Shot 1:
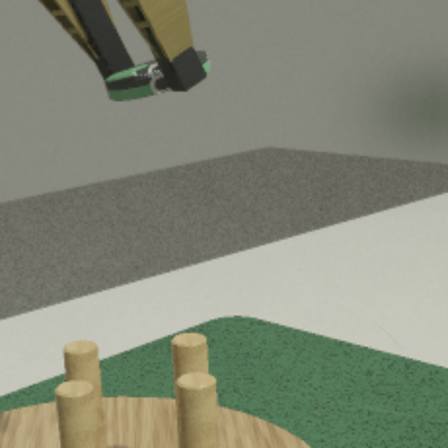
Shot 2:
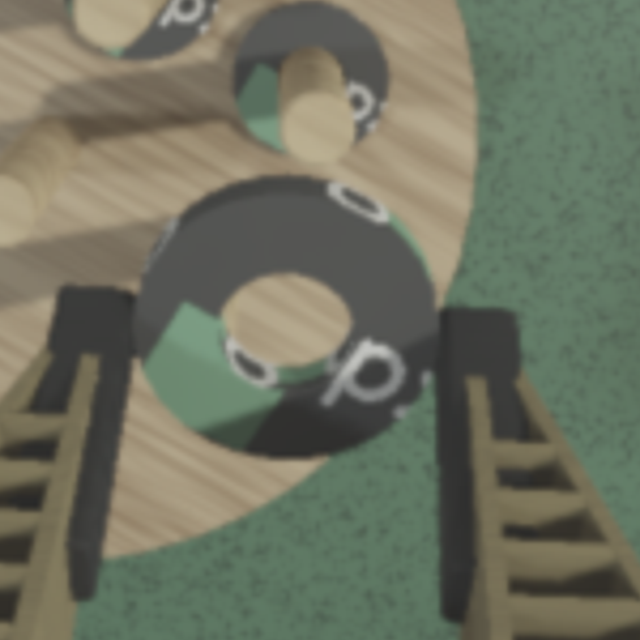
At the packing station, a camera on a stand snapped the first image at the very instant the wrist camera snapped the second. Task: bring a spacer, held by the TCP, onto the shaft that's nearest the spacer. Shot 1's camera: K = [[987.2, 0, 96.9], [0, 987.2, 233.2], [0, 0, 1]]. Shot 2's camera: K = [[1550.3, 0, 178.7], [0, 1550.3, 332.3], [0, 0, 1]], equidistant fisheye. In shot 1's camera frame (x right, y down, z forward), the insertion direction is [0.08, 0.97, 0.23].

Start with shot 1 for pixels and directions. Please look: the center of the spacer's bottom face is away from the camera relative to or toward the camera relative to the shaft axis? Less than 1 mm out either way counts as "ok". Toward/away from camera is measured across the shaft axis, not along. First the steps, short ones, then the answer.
Leading end at (159, 84), shaft at (195, 378)
Gap along the axis ≈ 82.3 mm
Pushed straight on, it lands at (179, 376)
Its miss has a component of 3.1 px away from the camera
Scale that way ≈ 1.34 px/mm
Offset = 3.1 / 1.34 = 2.3 mm
Answer: away
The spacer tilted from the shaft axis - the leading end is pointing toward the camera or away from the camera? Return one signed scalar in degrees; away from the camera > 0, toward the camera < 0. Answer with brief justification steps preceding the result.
If it were straight, the spacer would be seen about 85° from end-on
It's seen about 80° from end-on
Its back end leans 85 - 80 = 5° toward the camera, so its leading end points away from the camera
Answer: 5
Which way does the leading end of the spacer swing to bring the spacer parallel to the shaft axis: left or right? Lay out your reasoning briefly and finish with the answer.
Leading end at (159, 84)
10 mm back along its center line: (149, 47)
If it were straight, that would be at (157, 45)
The difference has a component of 7.6 px left
At about 3.84 px/mm, that's 7.6 / 3.84 = 2.0 mm
Its back end leans asin(2.0 / 10) = 12° that way, so its leading end points right
Answer: left
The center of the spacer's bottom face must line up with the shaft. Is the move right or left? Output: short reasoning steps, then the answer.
Leading end at (159, 84), shaft at (195, 378)
Gap along the axis ≈ 82.3 mm
Pushed straight on, it lands at (179, 376)
Its miss has a component of 16.1 px left
Scale that way ≈ 3.57 px/mm
Offset = 16.1 / 3.57 = 4.5 mm
Answer: right
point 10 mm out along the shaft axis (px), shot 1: (193, 345)
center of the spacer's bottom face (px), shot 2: (287, 309)
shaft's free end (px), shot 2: (316, 129)
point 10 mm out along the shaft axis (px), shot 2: (318, 142)
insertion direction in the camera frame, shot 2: [0.07, -0.30, 0.95]
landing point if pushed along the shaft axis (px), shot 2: (286, 147)
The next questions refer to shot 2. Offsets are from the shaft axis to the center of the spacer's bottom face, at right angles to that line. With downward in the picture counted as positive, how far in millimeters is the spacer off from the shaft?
+2.6 mm
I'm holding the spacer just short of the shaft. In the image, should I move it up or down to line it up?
up
